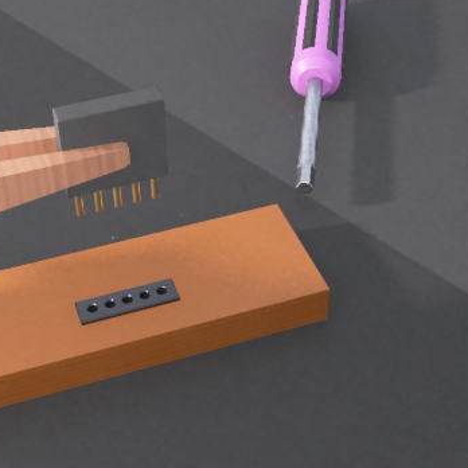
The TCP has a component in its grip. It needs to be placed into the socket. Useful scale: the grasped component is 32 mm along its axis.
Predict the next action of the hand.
It's lined up and straight, so slide it straight in.
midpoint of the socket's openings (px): x=127, y=299
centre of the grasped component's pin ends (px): x=118, y=205
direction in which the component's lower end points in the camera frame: [0.04, 0.78, 0.63]
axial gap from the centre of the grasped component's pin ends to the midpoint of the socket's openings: 35.4 mm
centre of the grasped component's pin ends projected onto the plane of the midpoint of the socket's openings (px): x=127, y=299
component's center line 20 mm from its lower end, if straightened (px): x=112, y=144
